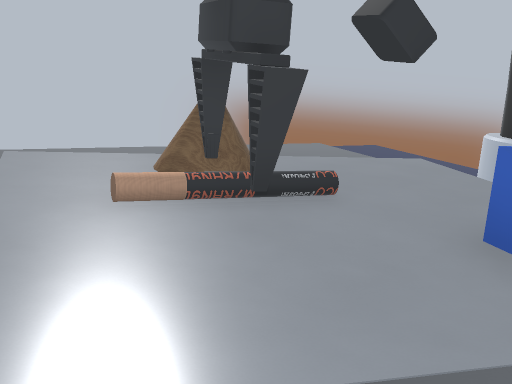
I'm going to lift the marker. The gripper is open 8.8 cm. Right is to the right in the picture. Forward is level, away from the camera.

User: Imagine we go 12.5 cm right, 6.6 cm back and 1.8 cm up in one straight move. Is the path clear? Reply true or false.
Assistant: true
